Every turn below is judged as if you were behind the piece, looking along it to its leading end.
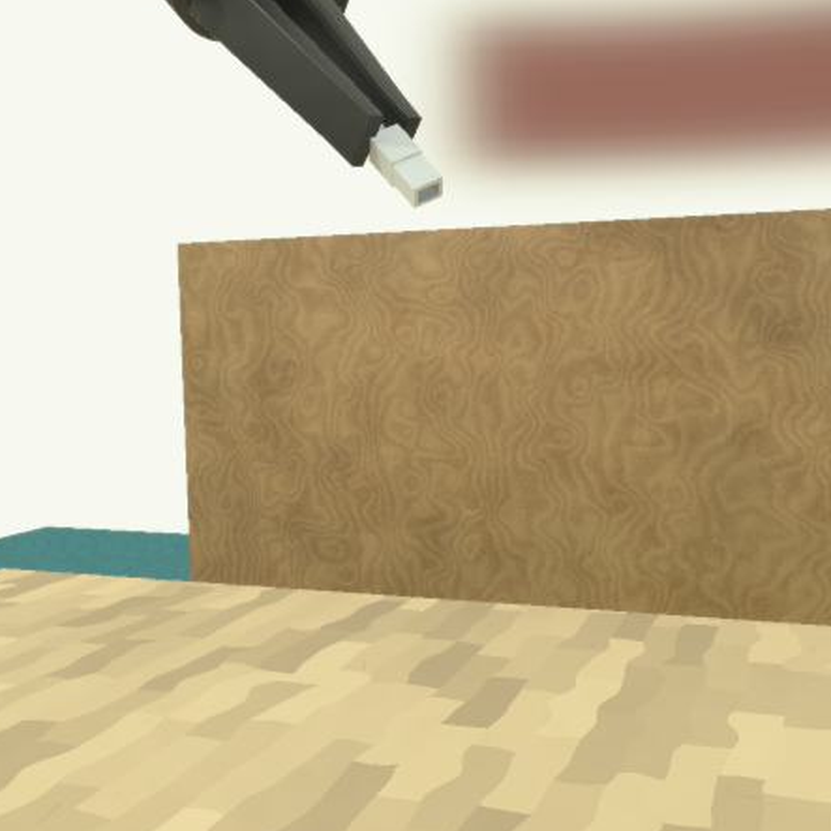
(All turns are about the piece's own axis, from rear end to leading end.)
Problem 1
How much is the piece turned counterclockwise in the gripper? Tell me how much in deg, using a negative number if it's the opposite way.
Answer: -26

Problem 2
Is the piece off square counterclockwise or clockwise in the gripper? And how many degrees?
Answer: clockwise, 26 degrees

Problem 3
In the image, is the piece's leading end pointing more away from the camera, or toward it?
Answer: toward
